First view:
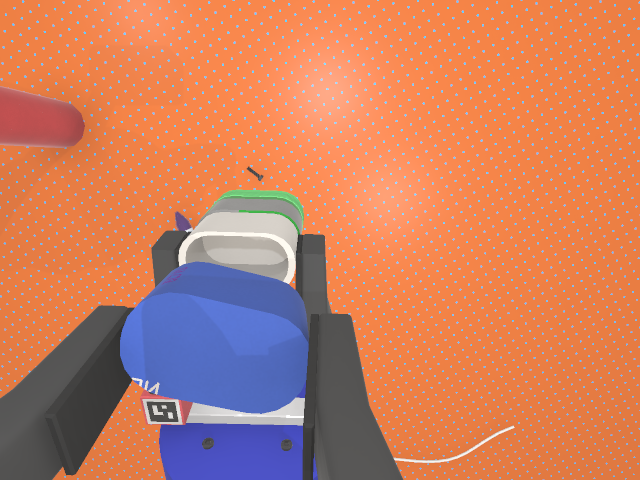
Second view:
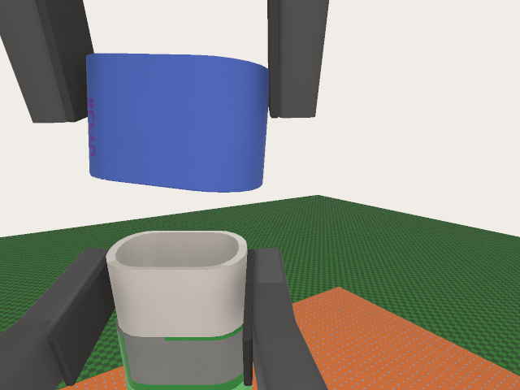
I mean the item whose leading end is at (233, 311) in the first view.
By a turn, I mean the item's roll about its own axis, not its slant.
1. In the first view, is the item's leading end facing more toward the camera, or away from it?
away

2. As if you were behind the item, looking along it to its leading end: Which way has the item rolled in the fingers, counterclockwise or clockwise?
clockwise
